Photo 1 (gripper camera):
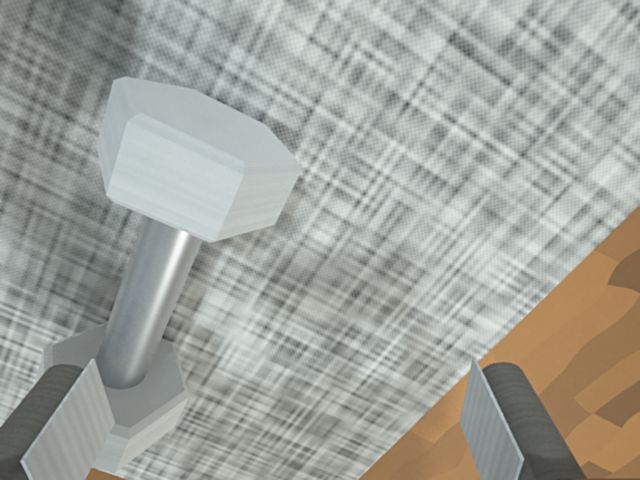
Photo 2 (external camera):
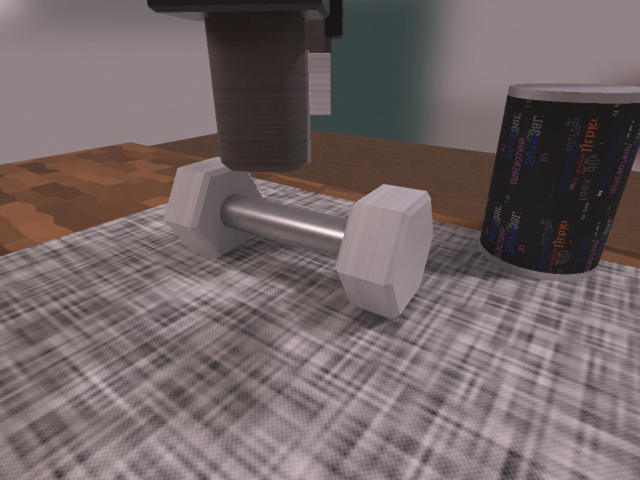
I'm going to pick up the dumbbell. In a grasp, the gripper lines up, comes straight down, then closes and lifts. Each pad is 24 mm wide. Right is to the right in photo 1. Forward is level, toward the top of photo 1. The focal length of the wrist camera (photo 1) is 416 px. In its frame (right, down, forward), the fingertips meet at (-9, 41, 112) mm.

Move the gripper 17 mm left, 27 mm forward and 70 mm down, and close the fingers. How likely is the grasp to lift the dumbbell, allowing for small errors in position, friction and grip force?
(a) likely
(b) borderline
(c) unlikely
b

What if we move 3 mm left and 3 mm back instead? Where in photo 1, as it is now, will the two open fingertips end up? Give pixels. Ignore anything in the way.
(96, 399) and (451, 398)
